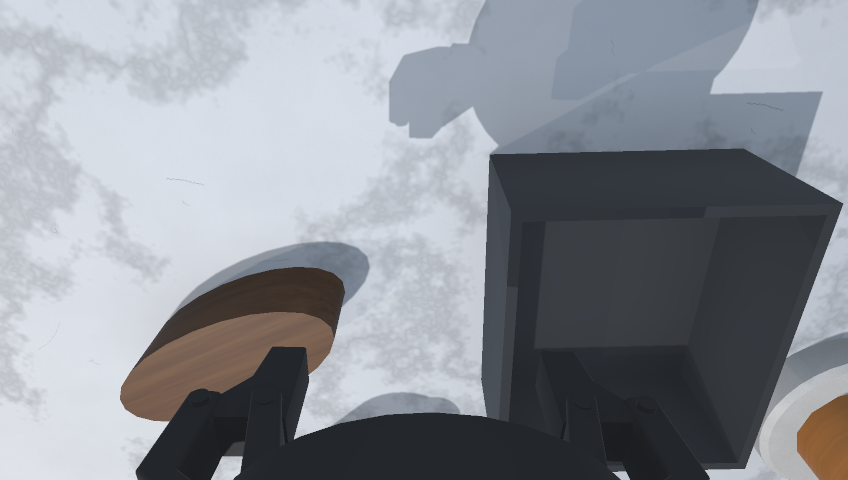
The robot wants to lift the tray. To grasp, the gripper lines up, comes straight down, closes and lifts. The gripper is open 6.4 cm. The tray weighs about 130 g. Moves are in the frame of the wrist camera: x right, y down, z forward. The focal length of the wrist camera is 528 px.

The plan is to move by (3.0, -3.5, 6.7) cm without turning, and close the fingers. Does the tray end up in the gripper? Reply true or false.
true

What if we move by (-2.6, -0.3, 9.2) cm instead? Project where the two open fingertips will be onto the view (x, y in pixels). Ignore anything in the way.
(294, 310) and (435, 313)

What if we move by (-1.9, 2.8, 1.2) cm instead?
(253, 447) and (466, 450)

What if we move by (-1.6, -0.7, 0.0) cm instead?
(249, 339) and (480, 343)

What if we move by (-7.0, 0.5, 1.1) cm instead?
(78, 374) and (295, 377)

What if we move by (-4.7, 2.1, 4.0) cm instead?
(200, 398) and (381, 401)

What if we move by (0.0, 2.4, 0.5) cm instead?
(311, 444) and (534, 447)

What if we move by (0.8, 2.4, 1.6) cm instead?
(344, 431) and (551, 434)

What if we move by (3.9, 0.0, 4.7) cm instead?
(441, 334) and (615, 337)
